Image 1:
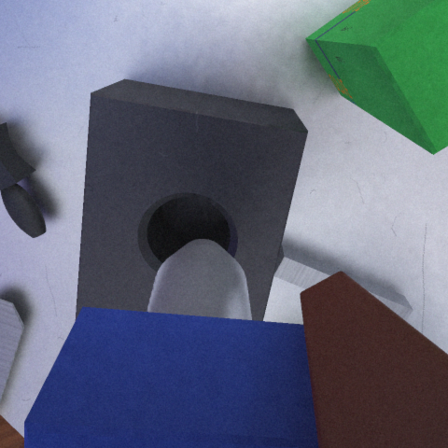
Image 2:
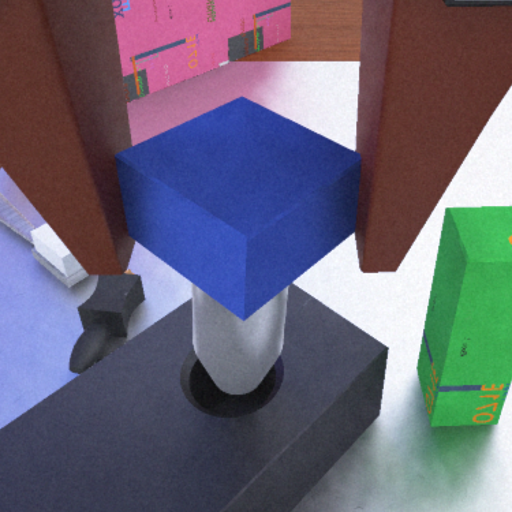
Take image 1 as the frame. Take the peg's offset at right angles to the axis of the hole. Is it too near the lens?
No

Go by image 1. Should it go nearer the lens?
Yes

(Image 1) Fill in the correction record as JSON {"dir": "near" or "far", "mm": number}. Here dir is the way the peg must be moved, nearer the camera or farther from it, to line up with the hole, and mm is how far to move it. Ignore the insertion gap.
{"dir": "near", "mm": 2}

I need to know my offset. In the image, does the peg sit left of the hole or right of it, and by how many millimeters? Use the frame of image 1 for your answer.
Right of it, 5 mm

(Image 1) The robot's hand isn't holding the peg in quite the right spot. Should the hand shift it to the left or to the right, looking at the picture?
It should shift it to the left.

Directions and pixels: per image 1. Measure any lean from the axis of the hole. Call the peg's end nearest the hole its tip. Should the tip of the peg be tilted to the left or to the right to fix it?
The tip should be tilted to the right.

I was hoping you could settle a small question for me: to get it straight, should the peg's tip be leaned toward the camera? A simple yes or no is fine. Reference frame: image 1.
Yes

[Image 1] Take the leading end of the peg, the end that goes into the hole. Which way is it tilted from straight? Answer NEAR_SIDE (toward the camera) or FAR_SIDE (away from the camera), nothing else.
FAR_SIDE

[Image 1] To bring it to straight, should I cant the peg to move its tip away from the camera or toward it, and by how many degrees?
Tip toward the camera, 3°
